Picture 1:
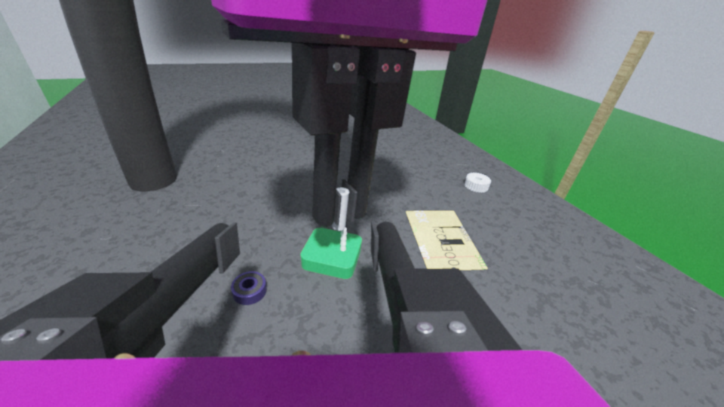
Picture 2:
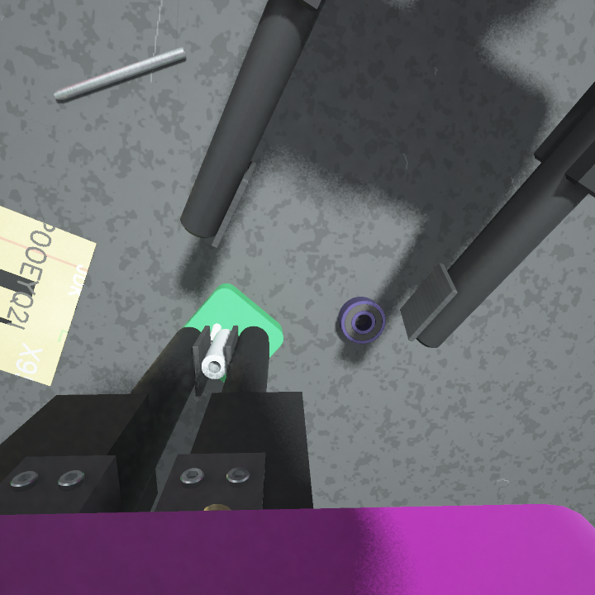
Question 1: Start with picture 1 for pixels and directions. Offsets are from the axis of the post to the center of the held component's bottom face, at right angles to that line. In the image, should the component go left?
No
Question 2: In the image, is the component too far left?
Yes
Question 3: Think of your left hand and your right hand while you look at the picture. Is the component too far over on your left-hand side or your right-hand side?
It's too far over on the left-hand side.
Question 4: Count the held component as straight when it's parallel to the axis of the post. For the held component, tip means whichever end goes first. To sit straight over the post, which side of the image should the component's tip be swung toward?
Right
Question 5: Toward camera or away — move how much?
7 mm away from the camera.
